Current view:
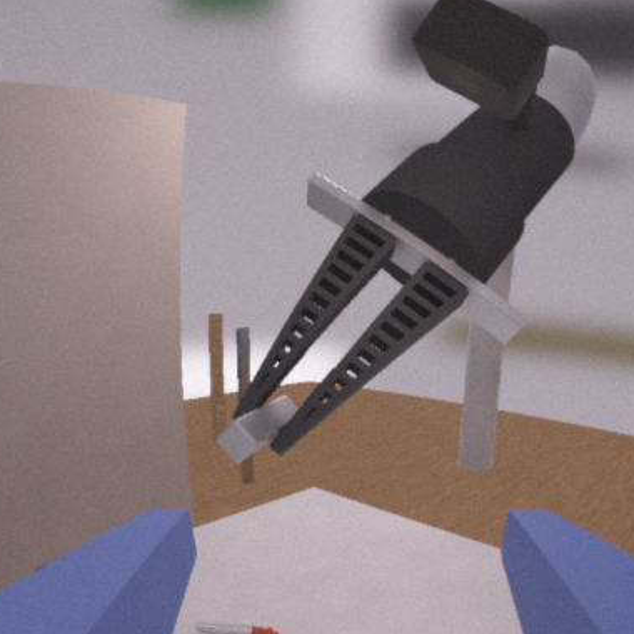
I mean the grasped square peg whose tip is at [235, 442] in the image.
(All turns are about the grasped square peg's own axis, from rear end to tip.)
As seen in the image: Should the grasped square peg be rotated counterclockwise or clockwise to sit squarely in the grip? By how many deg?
Counterclockwise, 12°

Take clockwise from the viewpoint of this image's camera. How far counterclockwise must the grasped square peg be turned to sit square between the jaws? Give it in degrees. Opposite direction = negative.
12
